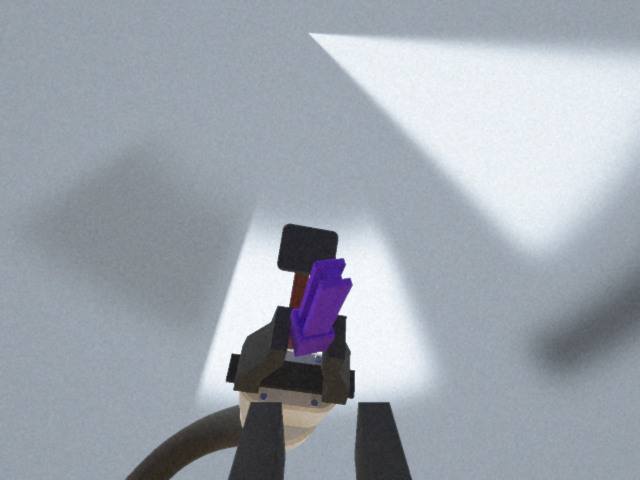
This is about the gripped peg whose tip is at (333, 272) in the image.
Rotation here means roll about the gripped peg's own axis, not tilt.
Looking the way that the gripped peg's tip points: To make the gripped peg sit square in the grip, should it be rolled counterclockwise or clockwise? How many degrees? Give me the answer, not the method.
19° counterclockwise
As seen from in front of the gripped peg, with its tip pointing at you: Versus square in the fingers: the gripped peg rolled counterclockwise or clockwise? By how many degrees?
19° counterclockwise
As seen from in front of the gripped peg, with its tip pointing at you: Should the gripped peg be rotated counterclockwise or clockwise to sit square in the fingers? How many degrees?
19° clockwise
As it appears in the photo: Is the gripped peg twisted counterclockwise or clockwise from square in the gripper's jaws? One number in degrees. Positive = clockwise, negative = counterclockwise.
-19
